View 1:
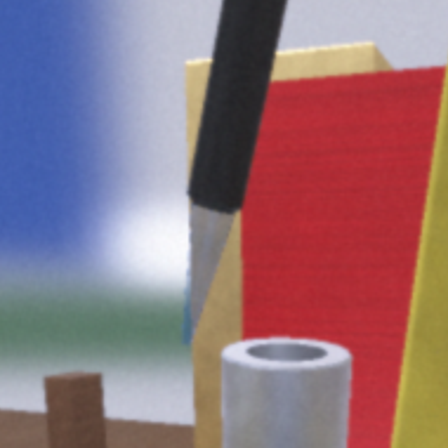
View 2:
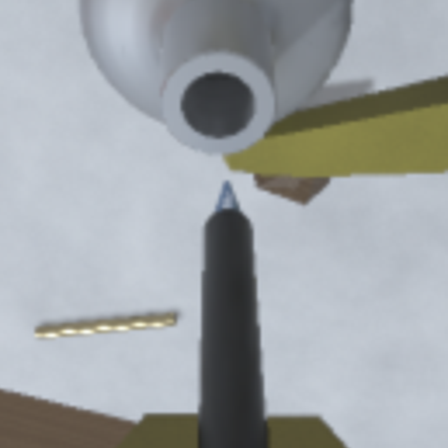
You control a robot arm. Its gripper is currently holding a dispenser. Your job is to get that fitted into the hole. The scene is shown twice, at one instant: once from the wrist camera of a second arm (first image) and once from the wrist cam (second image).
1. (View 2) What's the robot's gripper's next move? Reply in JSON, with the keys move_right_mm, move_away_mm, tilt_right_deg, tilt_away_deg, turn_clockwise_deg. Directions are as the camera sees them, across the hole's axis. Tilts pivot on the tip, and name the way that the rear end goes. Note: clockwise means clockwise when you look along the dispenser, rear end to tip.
{"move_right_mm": -1.1, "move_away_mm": -14.4, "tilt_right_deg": 0, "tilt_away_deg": 13, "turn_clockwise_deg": 0}
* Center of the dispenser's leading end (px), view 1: (186, 343)
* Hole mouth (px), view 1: (286, 351)
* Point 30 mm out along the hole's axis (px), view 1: (292, 115)
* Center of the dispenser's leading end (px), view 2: (227, 183)
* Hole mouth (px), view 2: (218, 105)
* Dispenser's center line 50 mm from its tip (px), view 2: (230, 328)
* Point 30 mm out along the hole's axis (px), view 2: (220, 219)
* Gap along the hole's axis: 0.0007 m
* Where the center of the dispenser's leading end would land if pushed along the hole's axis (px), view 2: (227, 181)
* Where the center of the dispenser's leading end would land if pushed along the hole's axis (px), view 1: (186, 348)
